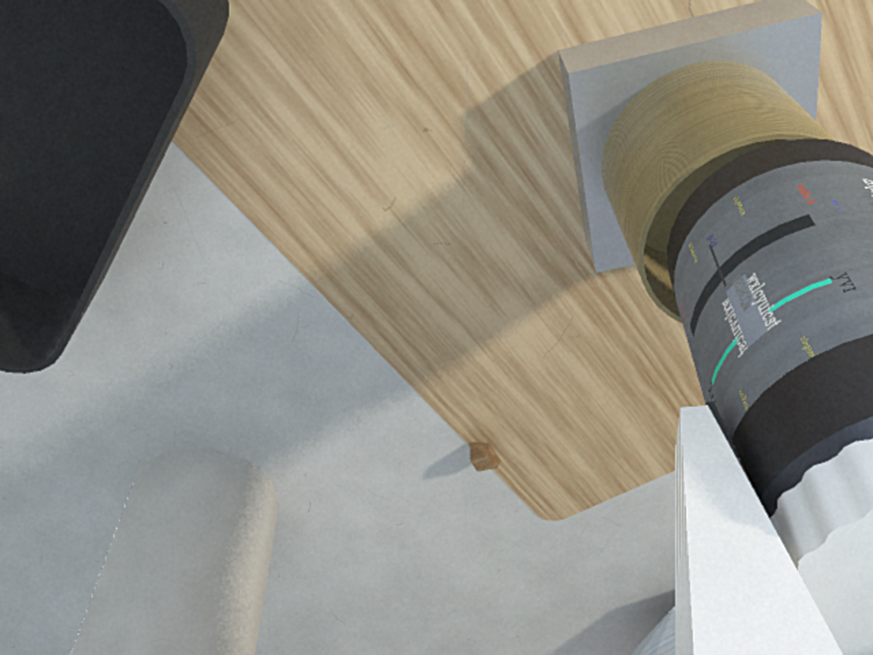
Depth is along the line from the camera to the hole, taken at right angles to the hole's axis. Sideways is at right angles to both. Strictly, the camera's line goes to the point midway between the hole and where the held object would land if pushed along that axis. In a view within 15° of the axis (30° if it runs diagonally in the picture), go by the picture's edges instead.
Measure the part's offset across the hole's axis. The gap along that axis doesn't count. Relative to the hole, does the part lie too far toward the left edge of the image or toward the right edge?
It lies too far toward the right edge.
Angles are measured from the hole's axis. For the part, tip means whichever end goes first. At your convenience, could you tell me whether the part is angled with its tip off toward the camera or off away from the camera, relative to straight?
Away
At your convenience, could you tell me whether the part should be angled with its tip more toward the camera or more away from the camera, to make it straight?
Toward
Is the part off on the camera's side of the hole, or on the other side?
the camera's side
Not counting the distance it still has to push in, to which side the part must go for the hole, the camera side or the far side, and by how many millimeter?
To the far side, 2.3 mm.
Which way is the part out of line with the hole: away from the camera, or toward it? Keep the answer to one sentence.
It is out of line toward the camera.
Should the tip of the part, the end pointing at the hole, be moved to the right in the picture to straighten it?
No
